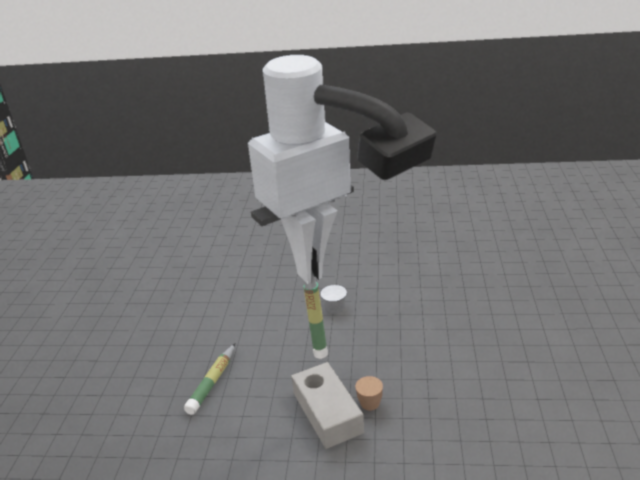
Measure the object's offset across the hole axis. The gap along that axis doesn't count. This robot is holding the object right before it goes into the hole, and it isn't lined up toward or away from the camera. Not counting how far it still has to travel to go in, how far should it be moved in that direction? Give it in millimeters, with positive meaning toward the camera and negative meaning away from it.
-18 mm
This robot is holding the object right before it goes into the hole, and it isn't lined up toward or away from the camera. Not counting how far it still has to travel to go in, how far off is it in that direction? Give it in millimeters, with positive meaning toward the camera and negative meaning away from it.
+18 mm
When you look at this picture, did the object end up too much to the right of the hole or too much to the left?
right
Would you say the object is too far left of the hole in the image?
No
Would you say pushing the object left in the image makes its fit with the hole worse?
No
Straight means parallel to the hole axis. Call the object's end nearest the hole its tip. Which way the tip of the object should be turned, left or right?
It should be turned to the left.
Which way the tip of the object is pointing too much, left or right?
It points too much to the right.
